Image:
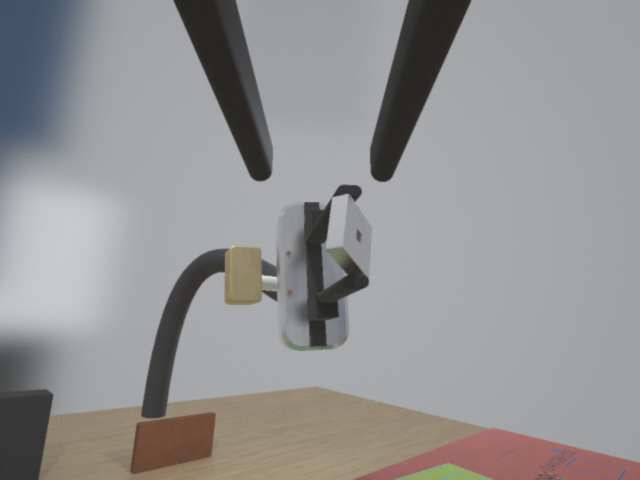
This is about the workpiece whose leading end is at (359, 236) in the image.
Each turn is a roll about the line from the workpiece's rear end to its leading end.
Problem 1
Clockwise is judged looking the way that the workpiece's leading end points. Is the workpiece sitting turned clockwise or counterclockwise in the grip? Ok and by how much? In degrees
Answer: Counterclockwise, 20.2 degrees
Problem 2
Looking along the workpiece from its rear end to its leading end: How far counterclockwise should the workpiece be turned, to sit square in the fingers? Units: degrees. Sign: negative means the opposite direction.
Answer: -20.2
